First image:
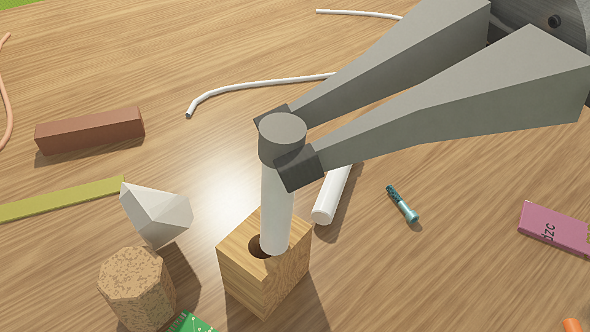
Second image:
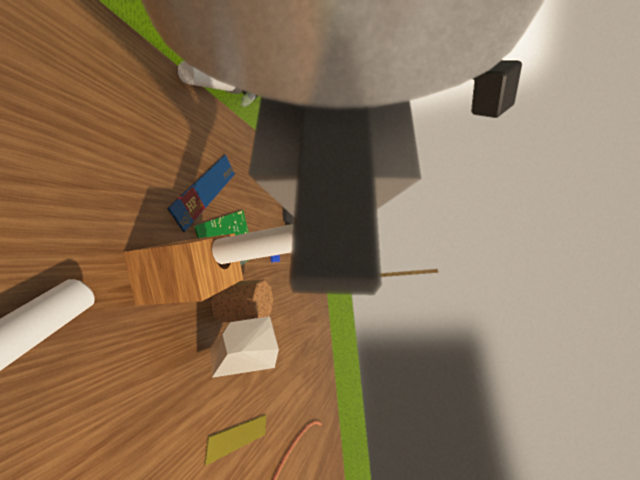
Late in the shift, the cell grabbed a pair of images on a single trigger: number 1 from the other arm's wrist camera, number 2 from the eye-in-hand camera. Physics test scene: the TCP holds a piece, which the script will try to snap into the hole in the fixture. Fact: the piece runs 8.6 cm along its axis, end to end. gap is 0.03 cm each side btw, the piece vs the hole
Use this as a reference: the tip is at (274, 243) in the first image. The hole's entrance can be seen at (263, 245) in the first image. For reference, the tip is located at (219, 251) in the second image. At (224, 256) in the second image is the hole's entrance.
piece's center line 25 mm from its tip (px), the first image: (276, 217)
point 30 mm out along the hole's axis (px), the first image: (261, 212)
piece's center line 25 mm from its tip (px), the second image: (252, 245)
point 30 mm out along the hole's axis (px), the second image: (264, 252)
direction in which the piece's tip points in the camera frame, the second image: [-0.94, 0.17, 0.30]
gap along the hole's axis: 0.6 mm
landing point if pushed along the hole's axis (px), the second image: (218, 251)
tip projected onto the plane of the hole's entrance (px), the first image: (274, 244)
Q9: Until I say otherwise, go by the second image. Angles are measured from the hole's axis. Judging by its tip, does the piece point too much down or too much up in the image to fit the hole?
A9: down
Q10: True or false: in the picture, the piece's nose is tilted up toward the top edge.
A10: False
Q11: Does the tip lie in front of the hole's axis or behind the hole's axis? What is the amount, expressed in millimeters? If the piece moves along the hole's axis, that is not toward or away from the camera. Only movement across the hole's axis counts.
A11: 5.1 mm in front
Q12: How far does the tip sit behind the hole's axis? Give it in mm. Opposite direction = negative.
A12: -5.1
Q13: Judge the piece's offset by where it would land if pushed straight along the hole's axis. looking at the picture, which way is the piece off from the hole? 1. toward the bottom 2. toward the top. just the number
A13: 2
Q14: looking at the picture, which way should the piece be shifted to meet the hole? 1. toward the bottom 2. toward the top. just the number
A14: 1
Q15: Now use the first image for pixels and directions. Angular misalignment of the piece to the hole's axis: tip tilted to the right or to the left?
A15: left
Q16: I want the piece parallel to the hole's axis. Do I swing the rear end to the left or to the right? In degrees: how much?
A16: 3 degrees left
